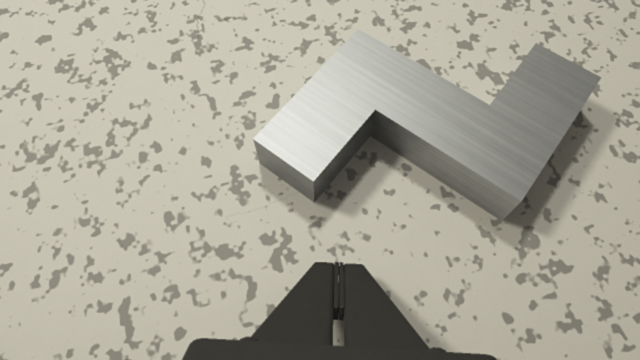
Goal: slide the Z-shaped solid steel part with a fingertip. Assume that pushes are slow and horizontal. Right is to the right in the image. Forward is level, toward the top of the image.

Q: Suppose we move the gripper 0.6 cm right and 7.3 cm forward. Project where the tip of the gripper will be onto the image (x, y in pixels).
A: (350, 73)

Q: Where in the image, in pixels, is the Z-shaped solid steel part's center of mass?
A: (427, 121)

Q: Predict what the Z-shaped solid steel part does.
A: It slides, and turns clockwise by about 35° (seen from above).
